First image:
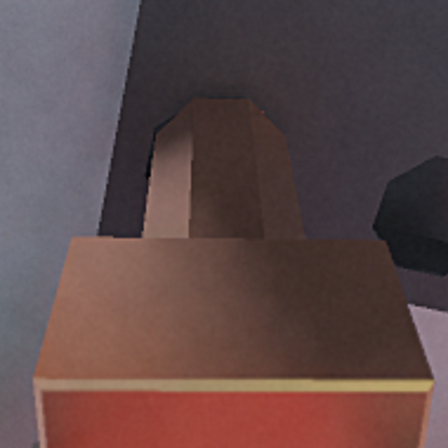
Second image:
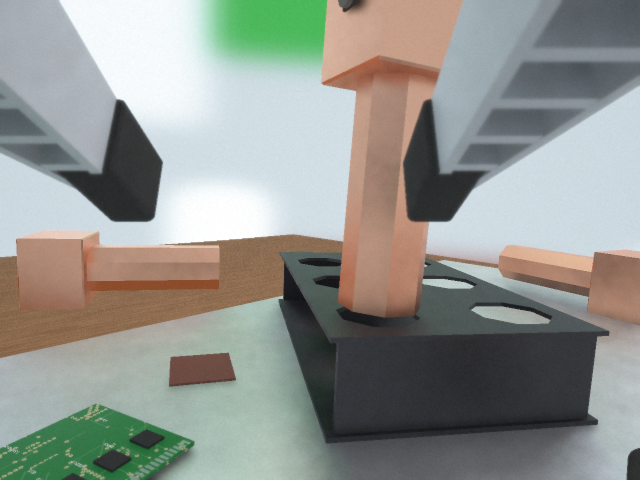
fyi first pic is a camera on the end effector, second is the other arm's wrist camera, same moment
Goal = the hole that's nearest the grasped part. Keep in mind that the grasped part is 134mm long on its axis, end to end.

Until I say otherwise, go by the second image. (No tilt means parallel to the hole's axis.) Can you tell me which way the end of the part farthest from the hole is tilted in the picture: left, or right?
Right

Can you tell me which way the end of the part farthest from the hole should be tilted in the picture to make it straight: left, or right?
Left

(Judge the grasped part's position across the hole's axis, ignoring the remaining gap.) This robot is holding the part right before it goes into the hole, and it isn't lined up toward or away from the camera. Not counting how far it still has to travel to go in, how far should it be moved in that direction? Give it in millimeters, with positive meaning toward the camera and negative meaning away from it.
+3 mm

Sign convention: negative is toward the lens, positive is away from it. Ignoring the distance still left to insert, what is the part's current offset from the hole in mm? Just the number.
3

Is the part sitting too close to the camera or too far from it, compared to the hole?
Too far
